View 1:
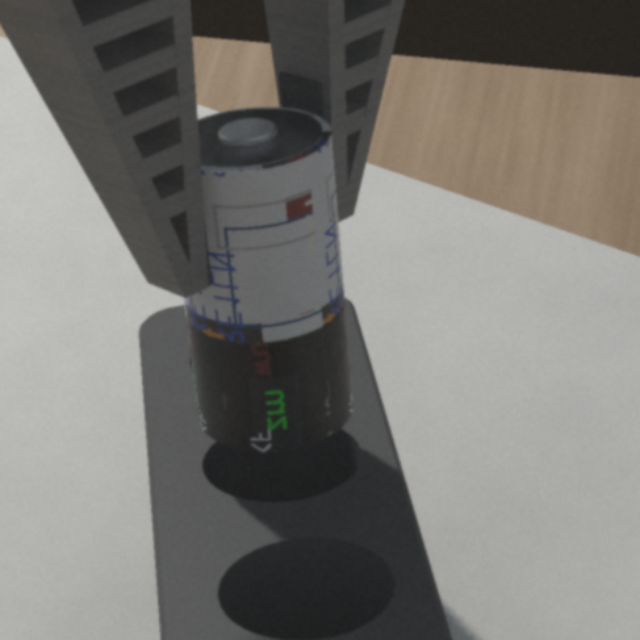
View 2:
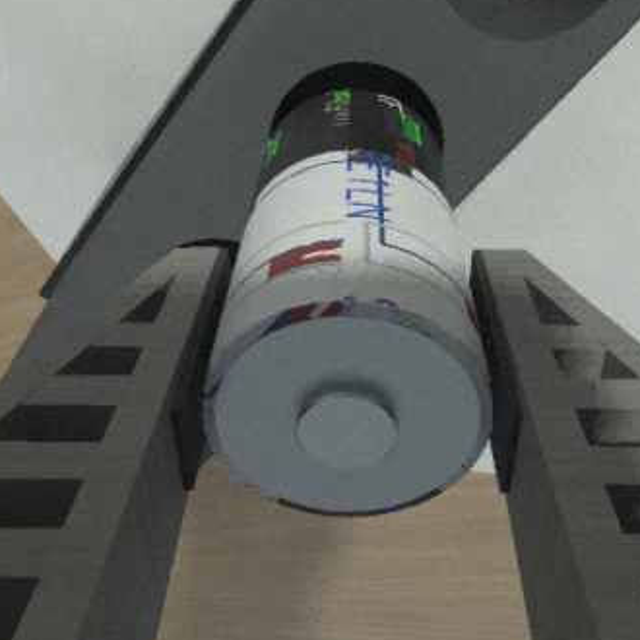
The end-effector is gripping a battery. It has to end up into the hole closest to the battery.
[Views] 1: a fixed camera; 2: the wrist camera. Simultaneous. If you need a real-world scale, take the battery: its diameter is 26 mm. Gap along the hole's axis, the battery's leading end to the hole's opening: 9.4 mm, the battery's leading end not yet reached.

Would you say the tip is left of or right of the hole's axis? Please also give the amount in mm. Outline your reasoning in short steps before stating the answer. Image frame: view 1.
Tip at (275, 412), hole at (281, 458)
Gap along the axis ≈ 9.4 mm
Pushed straight in, it lands at (280, 460)
Its miss has a component of 1.3 px left
Scale that way ≈ 5.88 px/mm
Offset = 1.3 / 5.88 = 0.2 mm
Answer: Left, 0.2 mm

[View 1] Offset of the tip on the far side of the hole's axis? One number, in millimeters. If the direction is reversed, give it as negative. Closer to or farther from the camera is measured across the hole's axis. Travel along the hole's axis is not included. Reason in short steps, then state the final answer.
View 1: tip at (275, 412), hole at (281, 458)
View 2: tip at (352, 175), hole at (356, 147)
Let g be the gap along the axis, d the offset away from view 1's camera, and s the offset to the right in view 1
s ≈ -0.2 mm
In view 1 it looks 7.8 mm out along the axis: 0.85 g + 0.52 d = 7.8
In view 2 it looks 4.0 mm out along the axis: 0.41 g - 0.69 d + 0.6 s = 4.0
Solving: g = 9.4 mm, d = -0.4 mm
Answer: -0.4

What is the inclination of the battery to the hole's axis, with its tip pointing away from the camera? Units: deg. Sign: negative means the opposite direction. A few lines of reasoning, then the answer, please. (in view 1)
Tip at (275, 412)
50 mm back along its center line: (247, 136)
If it were straight, that would be at (250, 136)
The difference has a component of 0.1 px closer to the camera
At about 2.4 px/mm, that's 0.1 / 2.4 = 0.0 mm
Its back end leans asin(0.0 / 50) = 0° that way
Answer: 0

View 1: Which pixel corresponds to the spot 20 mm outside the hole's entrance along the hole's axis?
(272, 356)

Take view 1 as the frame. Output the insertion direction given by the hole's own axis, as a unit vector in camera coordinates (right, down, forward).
[0.12, 0.87, 0.47]

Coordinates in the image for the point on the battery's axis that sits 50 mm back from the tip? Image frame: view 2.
(347, 423)

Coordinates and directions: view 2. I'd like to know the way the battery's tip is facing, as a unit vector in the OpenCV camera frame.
[0.02, -0.53, 0.85]

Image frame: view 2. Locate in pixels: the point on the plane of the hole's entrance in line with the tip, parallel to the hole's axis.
(353, 148)
